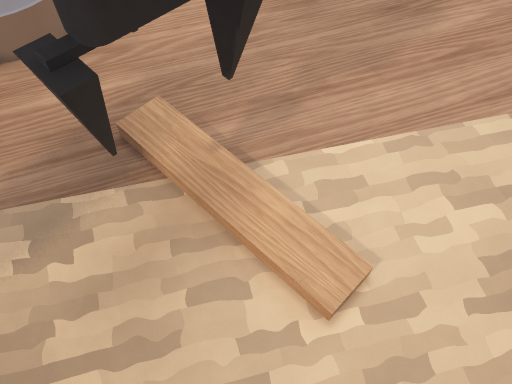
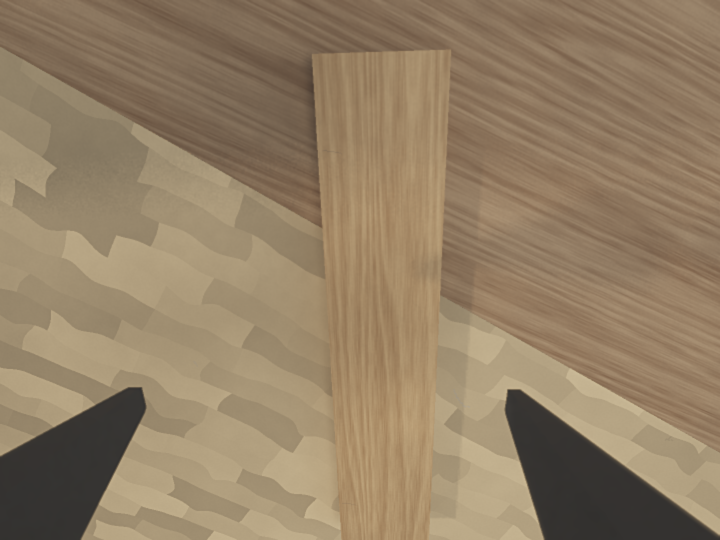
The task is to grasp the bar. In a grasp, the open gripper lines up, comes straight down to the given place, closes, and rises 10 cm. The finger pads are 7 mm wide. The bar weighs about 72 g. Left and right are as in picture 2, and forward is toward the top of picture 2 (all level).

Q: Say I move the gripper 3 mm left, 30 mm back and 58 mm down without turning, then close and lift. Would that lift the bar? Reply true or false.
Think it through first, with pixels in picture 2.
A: Open fingertips: (223, 364) and (442, 365)
Their height above the table: 20 mm
Way in: clear.
Between the pads: nothing. They close 6 mm short of it.
Answer: false
